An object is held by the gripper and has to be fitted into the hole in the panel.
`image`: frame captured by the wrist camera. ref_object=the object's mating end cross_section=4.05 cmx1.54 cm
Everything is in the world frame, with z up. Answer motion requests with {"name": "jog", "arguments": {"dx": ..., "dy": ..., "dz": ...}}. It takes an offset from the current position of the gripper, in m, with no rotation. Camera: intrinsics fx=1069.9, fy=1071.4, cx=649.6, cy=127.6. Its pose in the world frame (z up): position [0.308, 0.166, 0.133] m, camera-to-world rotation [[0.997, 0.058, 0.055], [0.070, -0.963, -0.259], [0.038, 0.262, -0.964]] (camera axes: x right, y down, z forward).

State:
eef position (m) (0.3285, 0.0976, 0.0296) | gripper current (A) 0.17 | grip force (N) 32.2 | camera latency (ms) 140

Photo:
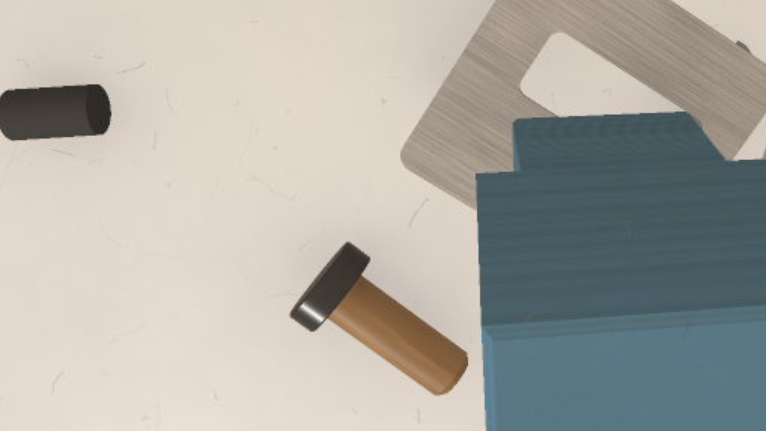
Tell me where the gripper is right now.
(0.3285, 0.0976, 0.0296)
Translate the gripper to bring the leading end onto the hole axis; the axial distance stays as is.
{"name": "jog", "arguments": {"dx": 0.0019, "dy": 0.0055, "dz": 0.0000}}
